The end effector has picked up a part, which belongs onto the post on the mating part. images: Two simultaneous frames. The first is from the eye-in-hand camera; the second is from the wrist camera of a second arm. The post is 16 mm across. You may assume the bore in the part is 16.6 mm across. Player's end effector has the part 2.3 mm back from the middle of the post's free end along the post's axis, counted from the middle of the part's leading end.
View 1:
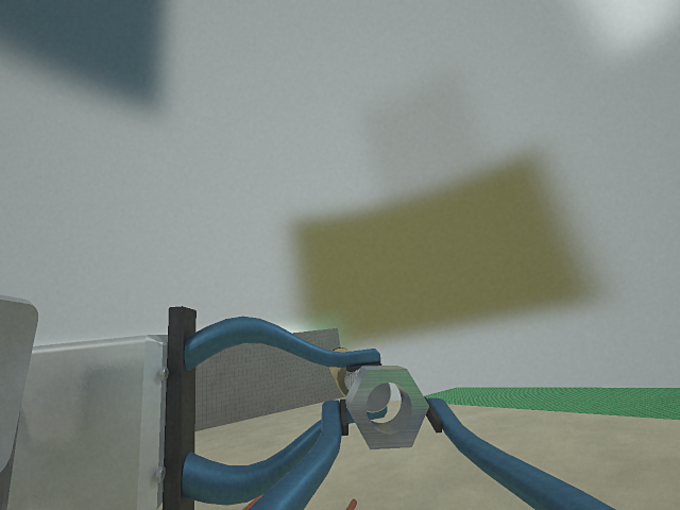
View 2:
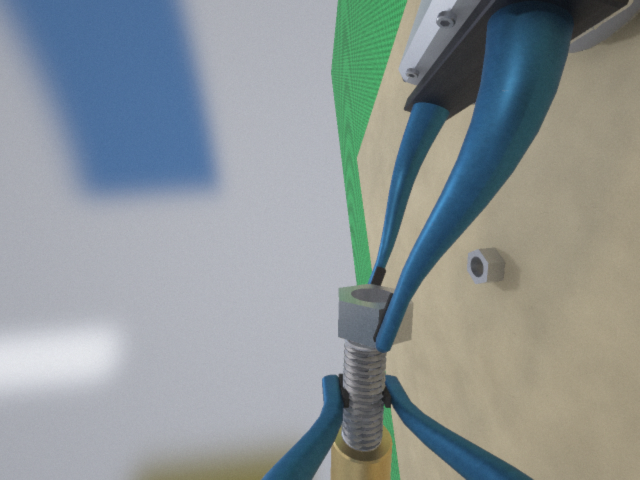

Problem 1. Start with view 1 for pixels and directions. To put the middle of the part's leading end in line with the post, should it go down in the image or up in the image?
Up
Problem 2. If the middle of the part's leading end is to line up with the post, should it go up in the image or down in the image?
Up
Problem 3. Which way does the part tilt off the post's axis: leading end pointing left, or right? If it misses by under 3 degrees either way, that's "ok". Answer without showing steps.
ok
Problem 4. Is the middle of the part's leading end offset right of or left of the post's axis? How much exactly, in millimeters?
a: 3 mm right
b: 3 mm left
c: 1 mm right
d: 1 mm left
a
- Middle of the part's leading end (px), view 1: (380, 399)
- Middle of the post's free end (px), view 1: (373, 392)
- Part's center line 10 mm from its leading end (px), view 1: (386, 405)
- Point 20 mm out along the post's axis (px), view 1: (384, 402)
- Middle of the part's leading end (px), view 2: (371, 329)
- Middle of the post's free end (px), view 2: (365, 338)
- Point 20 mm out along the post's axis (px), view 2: (367, 285)
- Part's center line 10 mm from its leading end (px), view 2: (372, 304)
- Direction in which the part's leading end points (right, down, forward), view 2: [-0.02, 0.99, 0.13]
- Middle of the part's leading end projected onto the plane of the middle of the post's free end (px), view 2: (371, 335)
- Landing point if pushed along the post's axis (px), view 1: (379, 398)
